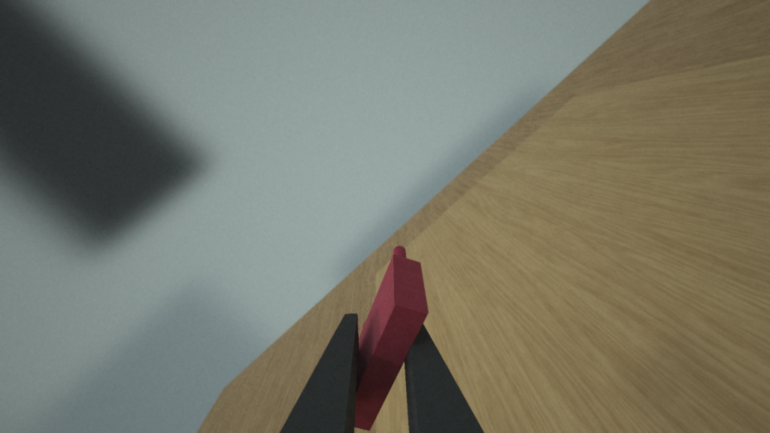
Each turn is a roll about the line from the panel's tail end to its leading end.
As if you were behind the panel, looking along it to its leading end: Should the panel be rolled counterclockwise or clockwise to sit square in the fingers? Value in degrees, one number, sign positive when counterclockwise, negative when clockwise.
19
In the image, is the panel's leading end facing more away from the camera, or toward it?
away
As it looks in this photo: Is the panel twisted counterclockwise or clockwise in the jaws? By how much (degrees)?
clockwise, 19 degrees
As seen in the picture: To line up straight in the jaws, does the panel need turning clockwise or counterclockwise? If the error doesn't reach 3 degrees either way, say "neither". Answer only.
counterclockwise
